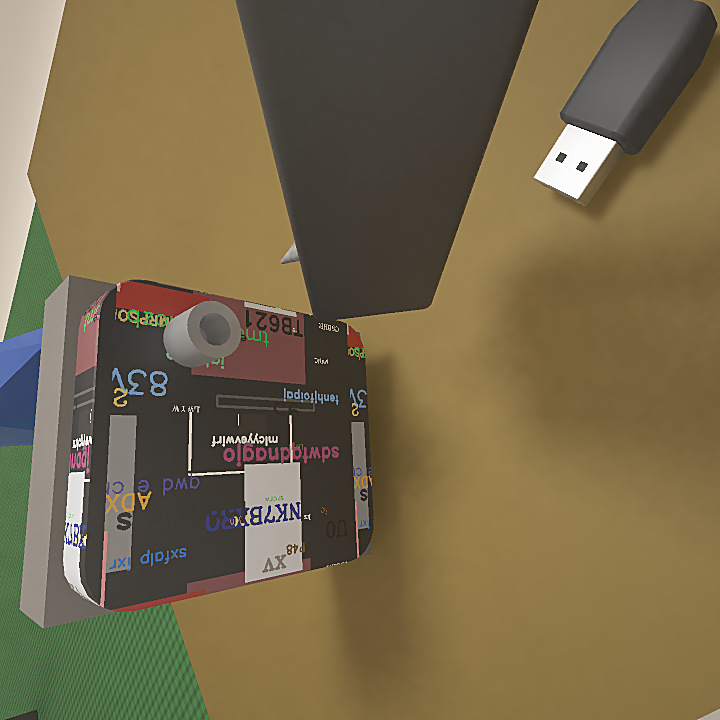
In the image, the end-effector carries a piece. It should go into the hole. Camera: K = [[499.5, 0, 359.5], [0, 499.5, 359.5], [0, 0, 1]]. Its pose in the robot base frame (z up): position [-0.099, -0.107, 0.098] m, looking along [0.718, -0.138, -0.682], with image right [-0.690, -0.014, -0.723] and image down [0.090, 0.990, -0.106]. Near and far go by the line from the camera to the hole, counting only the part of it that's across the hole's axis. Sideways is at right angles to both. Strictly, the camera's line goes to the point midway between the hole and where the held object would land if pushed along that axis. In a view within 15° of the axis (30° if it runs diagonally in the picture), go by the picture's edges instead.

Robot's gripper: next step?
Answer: Swing the piece's tail end 3° down in the image and 7° closer to the camera, pivoting on its tip. Shift the piece 5.4 mm down in the image and 16.4 mm closer to the camera. Then guide it straight in.

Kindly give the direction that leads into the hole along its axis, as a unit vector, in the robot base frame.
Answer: [1.00, 0.09, 0.00]

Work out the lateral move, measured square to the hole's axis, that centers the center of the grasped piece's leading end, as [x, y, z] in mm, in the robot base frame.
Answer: [-1.3, 13.5, 10.6]

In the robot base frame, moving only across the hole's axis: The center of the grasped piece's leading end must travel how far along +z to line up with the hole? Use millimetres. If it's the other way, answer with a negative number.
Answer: 10.6
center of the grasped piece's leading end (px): (281, 262)
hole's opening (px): (215, 329)
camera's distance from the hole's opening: 9.5 cm
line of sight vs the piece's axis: 49°
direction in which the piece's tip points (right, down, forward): [-0.73, 0.28, 0.62]
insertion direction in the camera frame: [-0.69, 0.18, 0.70]
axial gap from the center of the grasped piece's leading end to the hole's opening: 6.3 mm
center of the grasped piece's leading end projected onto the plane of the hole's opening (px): (263, 272)
